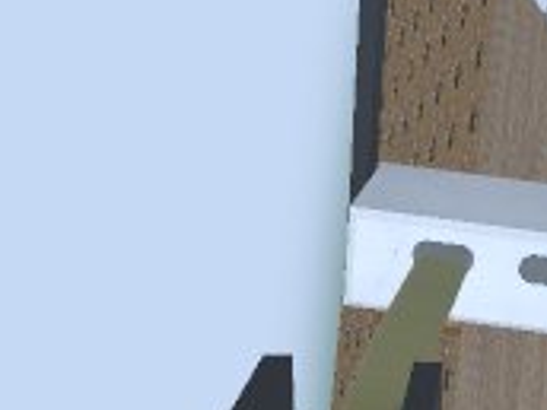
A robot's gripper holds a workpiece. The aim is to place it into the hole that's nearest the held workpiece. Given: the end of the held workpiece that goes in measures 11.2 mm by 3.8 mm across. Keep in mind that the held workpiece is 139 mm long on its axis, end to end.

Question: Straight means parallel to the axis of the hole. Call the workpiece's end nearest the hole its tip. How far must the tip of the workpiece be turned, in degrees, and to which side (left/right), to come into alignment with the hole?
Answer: 2 degrees, left
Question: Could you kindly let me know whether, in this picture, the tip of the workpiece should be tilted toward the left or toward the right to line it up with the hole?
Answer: The tip should be tilted toward the left.
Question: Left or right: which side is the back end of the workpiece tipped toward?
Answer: Left
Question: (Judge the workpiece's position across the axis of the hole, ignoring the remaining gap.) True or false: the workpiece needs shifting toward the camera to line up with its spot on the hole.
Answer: False
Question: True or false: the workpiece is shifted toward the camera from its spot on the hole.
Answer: True
